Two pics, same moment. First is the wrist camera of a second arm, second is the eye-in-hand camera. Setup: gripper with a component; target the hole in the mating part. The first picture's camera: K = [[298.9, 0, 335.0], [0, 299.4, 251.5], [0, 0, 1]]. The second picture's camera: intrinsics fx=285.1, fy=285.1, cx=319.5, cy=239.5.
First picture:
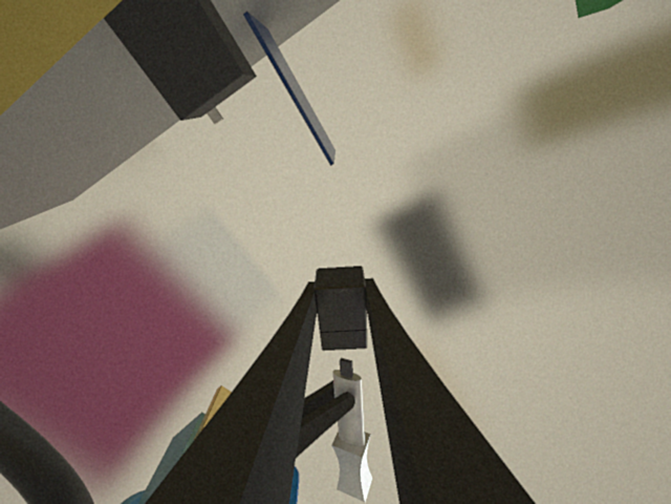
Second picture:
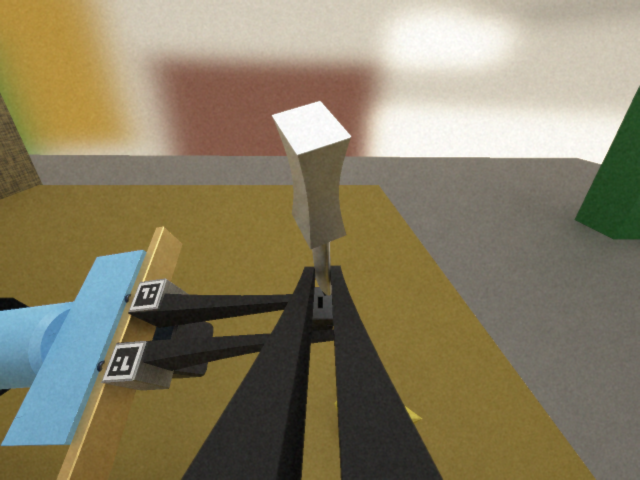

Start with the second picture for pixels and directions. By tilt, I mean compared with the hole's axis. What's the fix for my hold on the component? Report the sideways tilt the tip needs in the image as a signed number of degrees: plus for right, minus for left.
-4.2°
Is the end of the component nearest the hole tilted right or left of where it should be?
right
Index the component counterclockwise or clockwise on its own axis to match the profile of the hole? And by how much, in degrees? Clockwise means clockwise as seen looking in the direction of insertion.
clockwise, 23.3 degrees
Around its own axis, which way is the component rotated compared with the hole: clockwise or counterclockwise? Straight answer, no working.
counterclockwise
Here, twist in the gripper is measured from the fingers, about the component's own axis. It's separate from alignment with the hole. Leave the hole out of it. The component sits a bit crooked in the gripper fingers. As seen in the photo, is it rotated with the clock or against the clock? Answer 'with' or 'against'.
against
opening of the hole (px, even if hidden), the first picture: x=344, y=337
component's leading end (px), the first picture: x=345, y=360
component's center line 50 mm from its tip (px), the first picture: x=352, y=453
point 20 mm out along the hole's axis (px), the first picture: x=347, y=379
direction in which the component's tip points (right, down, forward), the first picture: [-0.07, -0.92, -0.39]
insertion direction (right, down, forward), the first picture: [-0.07, -0.88, -0.46]
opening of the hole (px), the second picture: x=320, y=302
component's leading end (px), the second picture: x=323, y=290
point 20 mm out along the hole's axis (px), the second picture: x=321, y=280
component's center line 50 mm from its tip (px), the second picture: x=316, y=202
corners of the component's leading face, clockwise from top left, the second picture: x=319, y=286, x=323, y=285, x=328, y=294, x=324, y=296
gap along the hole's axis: 11.6 mm
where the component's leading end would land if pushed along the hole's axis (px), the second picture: x=322, y=302
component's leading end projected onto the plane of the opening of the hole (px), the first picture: x=343, y=335
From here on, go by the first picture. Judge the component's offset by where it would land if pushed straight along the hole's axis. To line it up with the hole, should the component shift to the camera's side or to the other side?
the camera's side
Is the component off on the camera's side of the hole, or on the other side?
the other side
